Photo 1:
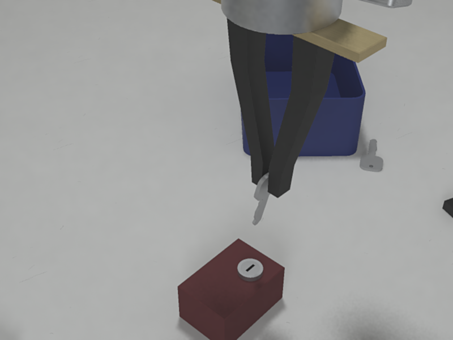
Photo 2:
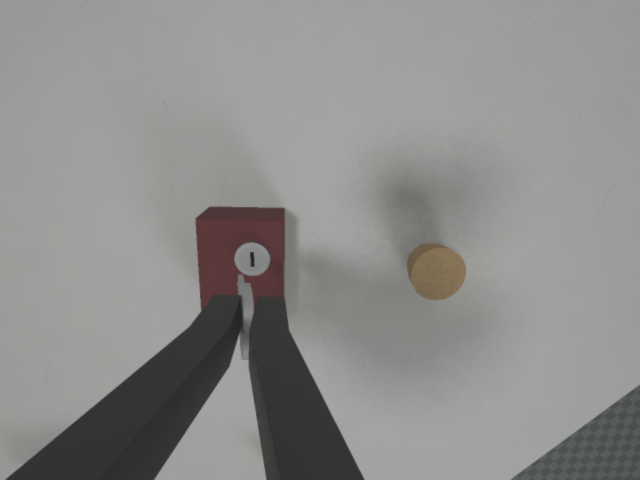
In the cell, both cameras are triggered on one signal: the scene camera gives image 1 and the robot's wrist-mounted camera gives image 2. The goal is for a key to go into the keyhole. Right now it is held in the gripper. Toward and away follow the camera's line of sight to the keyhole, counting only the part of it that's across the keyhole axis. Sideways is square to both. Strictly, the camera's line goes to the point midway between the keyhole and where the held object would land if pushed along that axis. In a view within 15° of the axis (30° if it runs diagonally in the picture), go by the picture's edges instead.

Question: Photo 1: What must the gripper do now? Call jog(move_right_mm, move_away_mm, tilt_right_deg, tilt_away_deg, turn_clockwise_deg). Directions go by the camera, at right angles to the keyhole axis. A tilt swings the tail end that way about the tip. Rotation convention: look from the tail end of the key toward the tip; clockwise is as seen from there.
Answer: jog(-2.3, -3.3, -11, 4, -2)

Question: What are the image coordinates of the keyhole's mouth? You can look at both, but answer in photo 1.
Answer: (250, 267)

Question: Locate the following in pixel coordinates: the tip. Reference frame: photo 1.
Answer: (255, 224)

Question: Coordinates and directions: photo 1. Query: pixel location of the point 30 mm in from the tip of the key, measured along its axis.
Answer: (264, 195)

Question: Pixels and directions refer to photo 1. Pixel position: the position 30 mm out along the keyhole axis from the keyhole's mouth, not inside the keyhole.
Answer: (251, 239)

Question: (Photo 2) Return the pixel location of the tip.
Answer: (240, 281)

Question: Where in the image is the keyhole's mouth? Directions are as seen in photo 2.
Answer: (252, 259)

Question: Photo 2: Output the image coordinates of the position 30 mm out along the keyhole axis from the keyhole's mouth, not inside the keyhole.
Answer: (244, 280)

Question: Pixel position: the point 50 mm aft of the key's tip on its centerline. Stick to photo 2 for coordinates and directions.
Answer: (247, 332)

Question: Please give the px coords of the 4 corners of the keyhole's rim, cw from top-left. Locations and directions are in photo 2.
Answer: (250, 251), (254, 251), (254, 266), (250, 266)

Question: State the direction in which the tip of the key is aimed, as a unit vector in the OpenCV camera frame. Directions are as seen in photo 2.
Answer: [-0.25, -0.21, 0.94]

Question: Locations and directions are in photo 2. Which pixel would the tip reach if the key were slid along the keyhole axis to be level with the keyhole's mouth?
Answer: (251, 252)

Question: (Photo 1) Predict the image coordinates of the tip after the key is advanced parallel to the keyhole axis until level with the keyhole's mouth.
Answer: (253, 264)
